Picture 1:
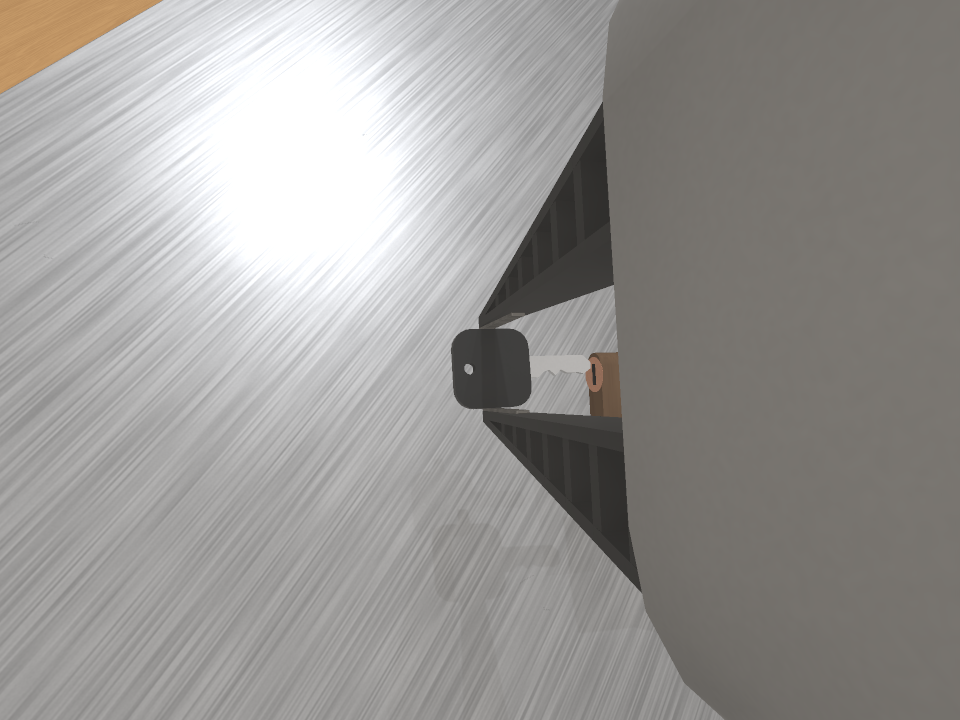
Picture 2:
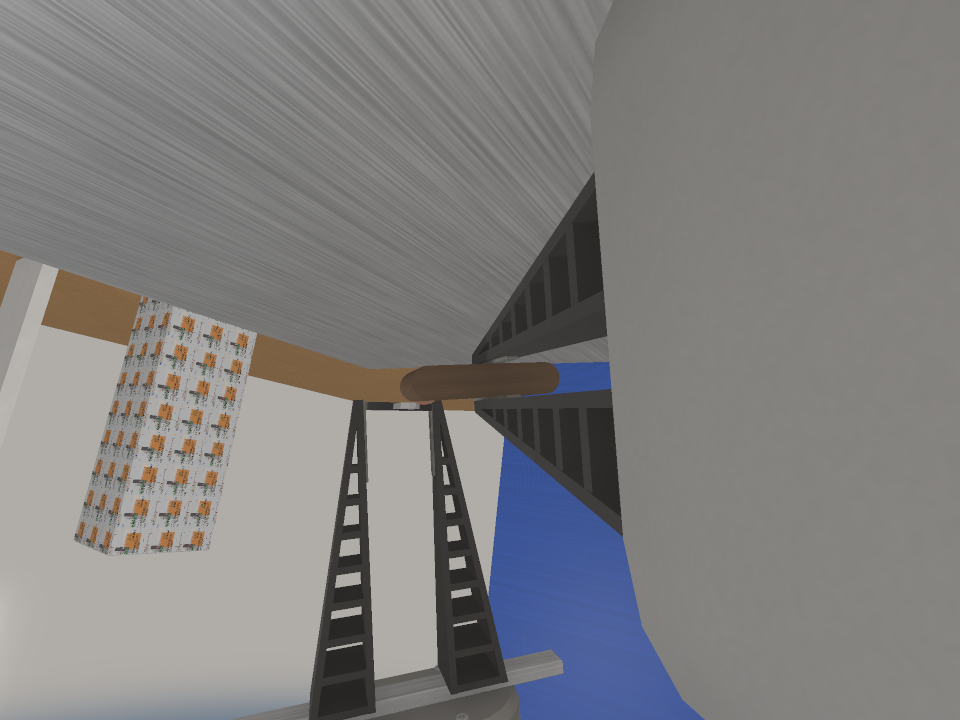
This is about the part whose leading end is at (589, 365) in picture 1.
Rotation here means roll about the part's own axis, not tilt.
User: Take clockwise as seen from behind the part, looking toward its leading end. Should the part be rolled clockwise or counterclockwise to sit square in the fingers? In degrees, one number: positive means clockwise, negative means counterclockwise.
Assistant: 4
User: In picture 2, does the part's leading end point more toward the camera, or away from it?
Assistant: toward
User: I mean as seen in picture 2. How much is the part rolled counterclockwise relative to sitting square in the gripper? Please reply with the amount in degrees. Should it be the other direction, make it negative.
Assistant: -4
